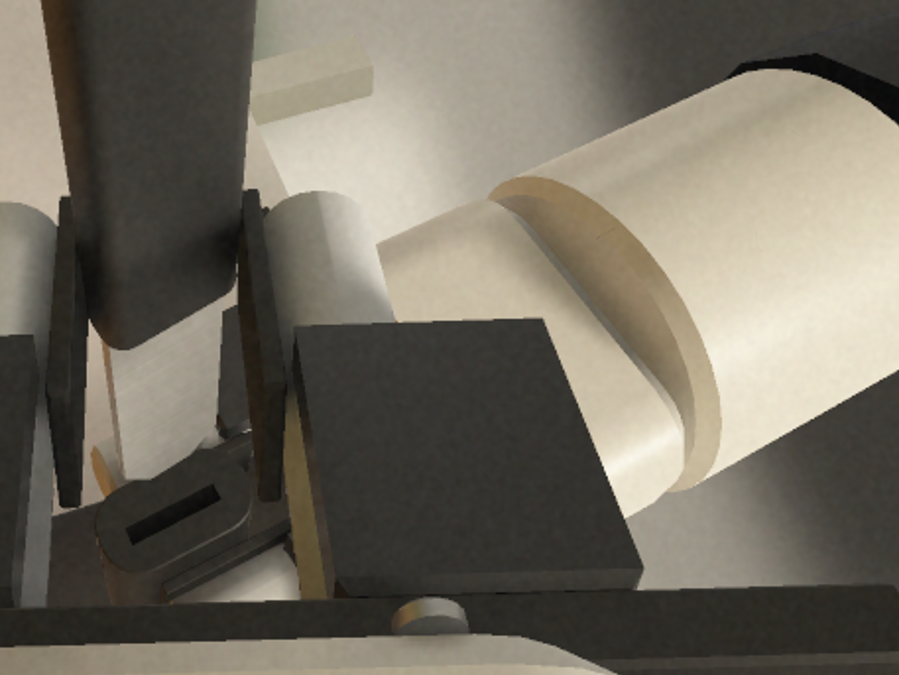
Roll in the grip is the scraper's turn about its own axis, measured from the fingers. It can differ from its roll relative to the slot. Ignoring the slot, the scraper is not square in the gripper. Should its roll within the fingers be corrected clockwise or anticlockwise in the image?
Clockwise
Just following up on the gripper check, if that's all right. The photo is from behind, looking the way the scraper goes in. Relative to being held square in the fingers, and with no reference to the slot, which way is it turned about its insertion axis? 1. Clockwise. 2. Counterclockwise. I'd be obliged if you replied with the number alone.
2
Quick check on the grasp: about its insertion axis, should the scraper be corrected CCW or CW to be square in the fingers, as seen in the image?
CW
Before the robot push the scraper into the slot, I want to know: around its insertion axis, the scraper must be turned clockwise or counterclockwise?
Clockwise
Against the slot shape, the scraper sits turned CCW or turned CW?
CCW
